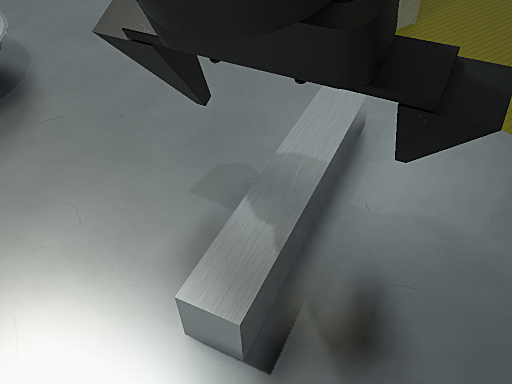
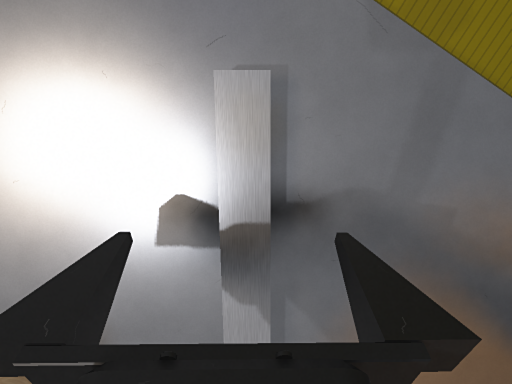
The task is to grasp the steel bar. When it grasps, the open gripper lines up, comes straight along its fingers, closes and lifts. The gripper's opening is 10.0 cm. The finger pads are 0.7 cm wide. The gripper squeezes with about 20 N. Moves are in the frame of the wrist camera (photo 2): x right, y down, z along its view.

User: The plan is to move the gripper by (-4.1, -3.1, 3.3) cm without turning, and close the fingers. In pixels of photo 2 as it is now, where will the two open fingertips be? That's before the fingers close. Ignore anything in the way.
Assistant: (86, 176) and (254, 177)

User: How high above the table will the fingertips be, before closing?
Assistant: 0.8 cm

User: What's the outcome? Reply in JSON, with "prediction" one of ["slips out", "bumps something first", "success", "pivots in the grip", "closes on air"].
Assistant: {"prediction": "bumps something first"}
